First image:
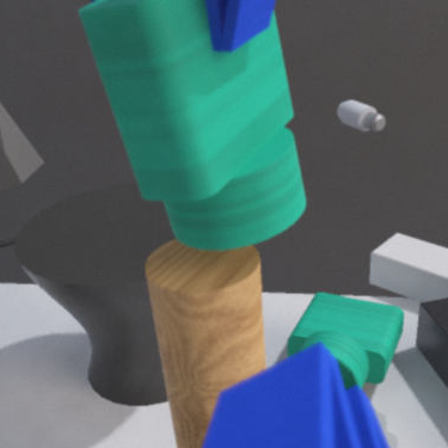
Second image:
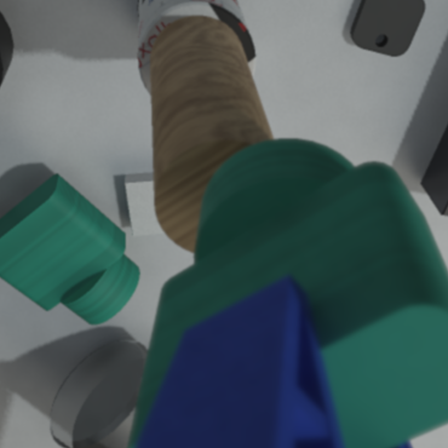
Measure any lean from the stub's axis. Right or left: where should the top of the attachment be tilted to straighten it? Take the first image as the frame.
right
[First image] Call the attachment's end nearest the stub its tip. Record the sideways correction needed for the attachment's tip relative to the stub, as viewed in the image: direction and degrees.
Left, 9°
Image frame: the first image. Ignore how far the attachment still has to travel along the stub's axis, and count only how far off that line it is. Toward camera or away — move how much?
4.5 mm toward the camera.
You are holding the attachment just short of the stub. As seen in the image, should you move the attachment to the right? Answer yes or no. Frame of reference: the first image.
No
